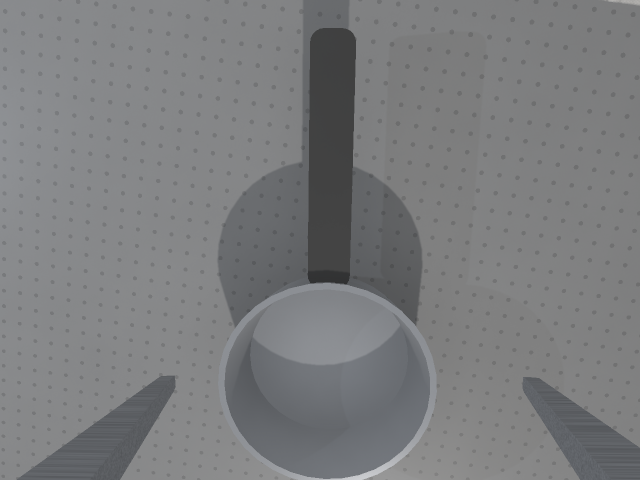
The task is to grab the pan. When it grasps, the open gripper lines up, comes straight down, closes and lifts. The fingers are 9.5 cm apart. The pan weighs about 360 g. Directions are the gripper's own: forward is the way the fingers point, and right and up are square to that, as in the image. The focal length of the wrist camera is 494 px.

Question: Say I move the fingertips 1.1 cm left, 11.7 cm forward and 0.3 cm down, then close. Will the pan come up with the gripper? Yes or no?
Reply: No

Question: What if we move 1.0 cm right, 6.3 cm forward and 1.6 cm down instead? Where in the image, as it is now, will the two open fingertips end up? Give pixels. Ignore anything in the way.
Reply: [253, 341] and [489, 342]

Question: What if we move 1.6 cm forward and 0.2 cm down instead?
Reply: [192, 363] and [503, 364]

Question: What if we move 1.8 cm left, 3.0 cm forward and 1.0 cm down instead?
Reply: [156, 367] and [435, 368]
